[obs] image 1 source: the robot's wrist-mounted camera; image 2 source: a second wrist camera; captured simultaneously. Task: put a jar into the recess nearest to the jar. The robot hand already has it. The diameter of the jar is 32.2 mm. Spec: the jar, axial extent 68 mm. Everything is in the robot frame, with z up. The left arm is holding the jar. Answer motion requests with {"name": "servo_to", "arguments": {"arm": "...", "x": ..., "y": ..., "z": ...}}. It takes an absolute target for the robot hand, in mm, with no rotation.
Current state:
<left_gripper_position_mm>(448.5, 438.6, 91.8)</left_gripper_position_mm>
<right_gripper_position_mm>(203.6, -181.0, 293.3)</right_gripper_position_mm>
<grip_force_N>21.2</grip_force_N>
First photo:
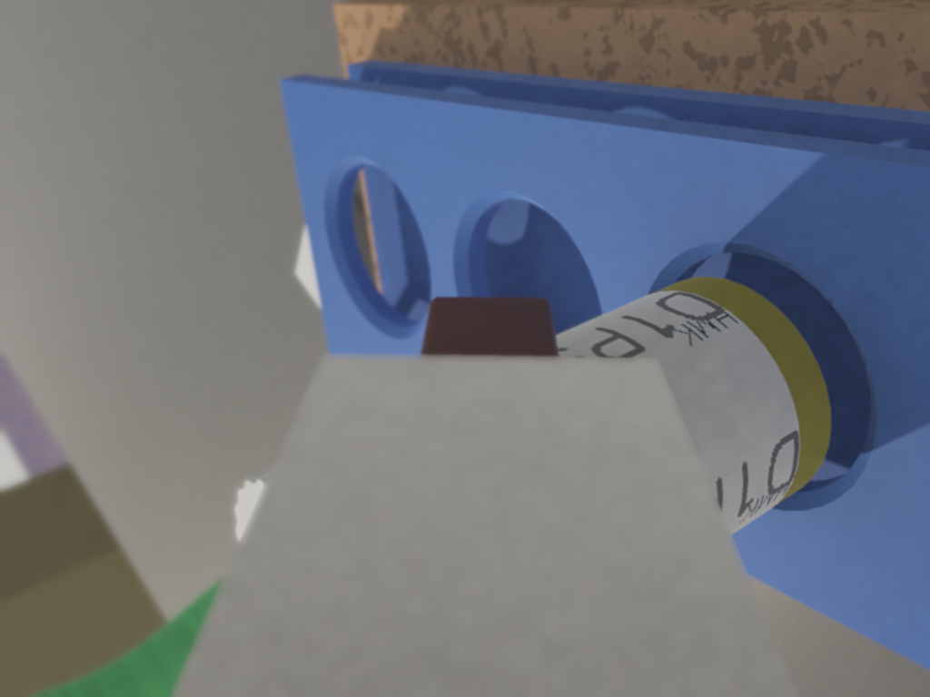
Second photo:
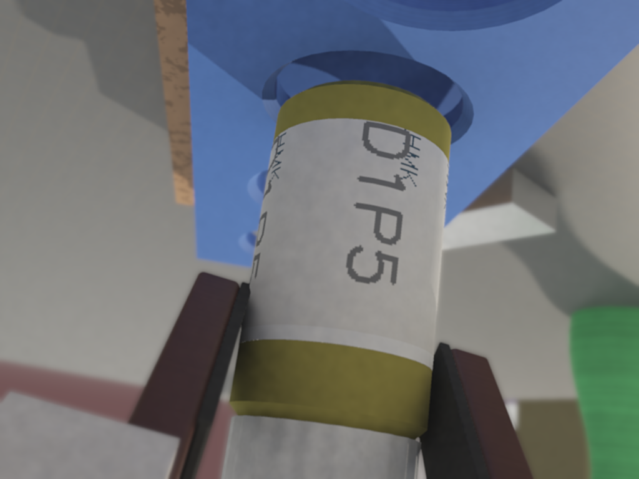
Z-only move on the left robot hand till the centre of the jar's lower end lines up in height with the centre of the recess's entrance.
{"name": "servo_to", "arguments": {"arm": "left", "x": 448.5, "y": 438.6, "z": 89.8}}
